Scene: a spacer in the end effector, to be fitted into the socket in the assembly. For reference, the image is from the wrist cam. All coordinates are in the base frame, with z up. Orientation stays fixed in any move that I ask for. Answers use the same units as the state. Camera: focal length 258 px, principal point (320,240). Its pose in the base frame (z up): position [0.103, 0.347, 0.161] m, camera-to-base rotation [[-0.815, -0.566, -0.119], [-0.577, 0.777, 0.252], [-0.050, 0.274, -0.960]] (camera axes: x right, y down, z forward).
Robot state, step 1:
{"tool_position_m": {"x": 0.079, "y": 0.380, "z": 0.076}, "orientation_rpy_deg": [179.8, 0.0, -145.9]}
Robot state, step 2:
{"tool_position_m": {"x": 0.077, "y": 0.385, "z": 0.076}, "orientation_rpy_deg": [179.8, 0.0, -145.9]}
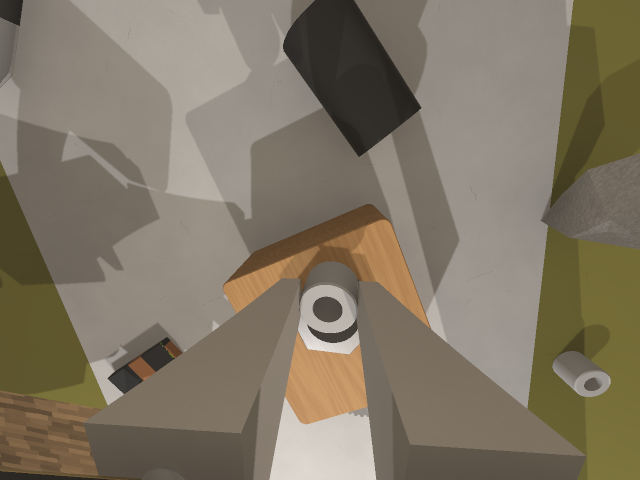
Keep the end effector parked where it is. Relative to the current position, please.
{"x": 0.000, "y": 0.000, "z": 0.000}
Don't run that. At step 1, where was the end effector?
{"x": 0.079, "y": 0.380, "z": 0.076}
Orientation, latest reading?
[179.8, 0.0, -145.9]
